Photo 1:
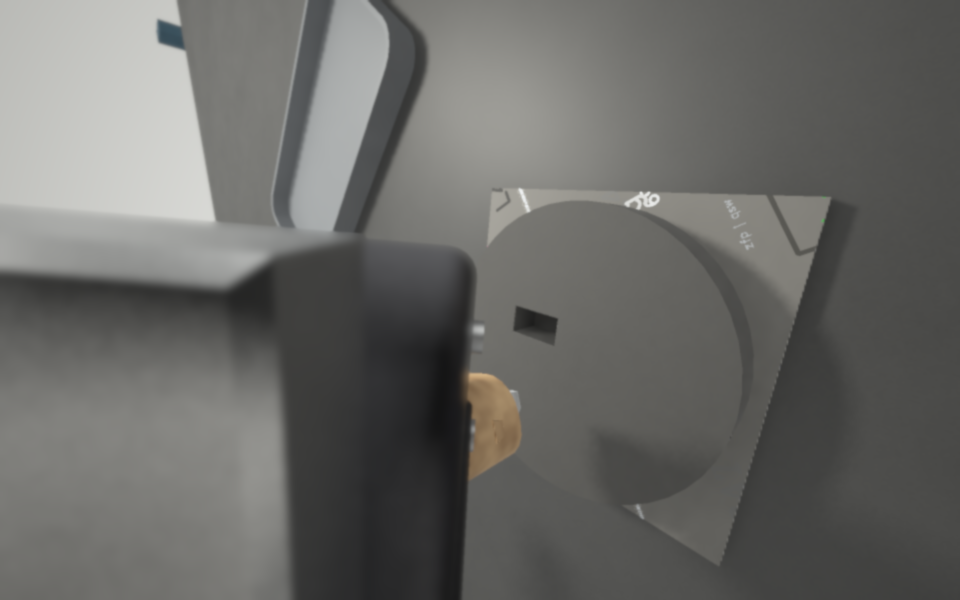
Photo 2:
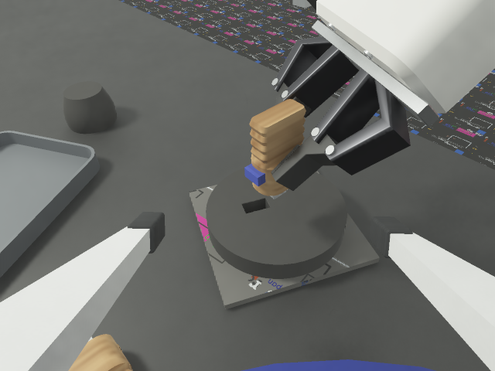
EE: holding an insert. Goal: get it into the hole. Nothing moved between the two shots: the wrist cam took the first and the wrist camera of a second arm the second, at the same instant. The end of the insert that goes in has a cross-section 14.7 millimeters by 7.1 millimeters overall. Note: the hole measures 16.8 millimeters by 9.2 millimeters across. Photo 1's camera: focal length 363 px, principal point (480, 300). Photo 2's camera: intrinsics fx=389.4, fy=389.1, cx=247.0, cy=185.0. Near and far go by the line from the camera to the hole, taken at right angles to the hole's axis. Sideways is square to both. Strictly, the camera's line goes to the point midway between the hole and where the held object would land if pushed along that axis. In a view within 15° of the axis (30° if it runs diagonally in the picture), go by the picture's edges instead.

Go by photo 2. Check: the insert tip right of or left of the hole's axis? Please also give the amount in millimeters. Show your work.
Tip at (277, 193), hole at (255, 205)
Gap along the axis ≈ 21.8 mm
Pushed straight in, it lands at (276, 218)
Its miss has a component of 21.0 px right
Scale that way ≈ 1.54 px/mm
Offset = 21.0 / 1.54 = 13.6 mm
Final answer: Right, 13.6 mm
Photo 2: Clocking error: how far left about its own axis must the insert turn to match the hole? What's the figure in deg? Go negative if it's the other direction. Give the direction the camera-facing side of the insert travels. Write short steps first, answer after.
Across its tip, its midline runs from (271, 197) to (283, 189)
Matched to the hole, that would run from (270, 195) to (285, 191)
So it's rolled about 21° right
Final answer: +21
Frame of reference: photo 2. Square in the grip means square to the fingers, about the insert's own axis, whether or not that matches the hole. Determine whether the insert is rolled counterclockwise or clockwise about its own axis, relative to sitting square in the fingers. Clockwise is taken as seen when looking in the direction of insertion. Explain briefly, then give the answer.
Across its tip, its midline runs from (271, 197) to (283, 189)
Square in the fingers, that would run from (270, 195) to (285, 191)
So it's rolled about 21° counterclockwise
Final answer: Counterclockwise
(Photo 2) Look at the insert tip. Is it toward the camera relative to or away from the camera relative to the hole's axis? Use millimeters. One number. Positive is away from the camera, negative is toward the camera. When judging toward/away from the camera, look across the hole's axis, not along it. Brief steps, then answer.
Photo 2: tip at (277, 193), hole at (255, 205)
Photo 1: tip at (506, 398), hole at (534, 325)
Let g be the gap along the axis, d the offset away from photo 2's camera, and s the offset to the right in photo 2
s ≈ 13.6 mm
In photo 2 it looks 6.9 mm out along the axis: 0.7 g + 0.71 d - 0.03 s = 6.9
In photo 1 it looks 12.9 mm out along the axis: 0.62 g - 0.59 d - 0.52 s = 12.9
Solving: g = 21.7 mm, d = -11.1 mm
Final answer: -11.1
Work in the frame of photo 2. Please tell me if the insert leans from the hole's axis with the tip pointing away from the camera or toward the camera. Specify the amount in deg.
Away, 1°
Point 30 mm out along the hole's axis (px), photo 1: (467, 343)
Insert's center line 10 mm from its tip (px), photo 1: (480, 409)
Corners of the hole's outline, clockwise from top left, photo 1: (516, 305), (557, 318), (553, 346), (513, 331)
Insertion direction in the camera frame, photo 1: [0.71, -0.11, 0.70]
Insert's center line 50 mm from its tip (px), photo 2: (278, 124)
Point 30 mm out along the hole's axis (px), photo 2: (255, 170)
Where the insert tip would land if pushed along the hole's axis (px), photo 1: (550, 378)
